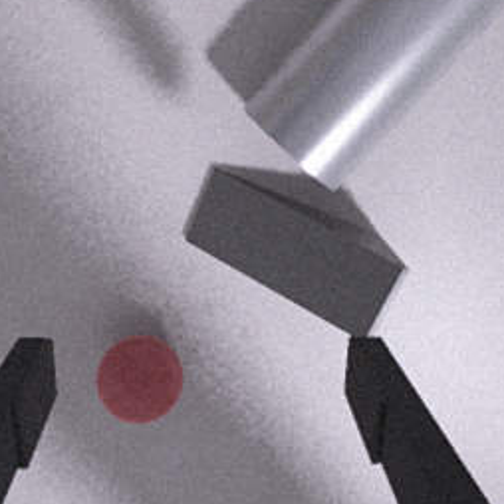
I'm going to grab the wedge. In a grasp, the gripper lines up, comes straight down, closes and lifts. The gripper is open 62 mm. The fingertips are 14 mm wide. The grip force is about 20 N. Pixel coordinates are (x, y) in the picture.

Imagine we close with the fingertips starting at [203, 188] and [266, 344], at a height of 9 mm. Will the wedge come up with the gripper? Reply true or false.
false
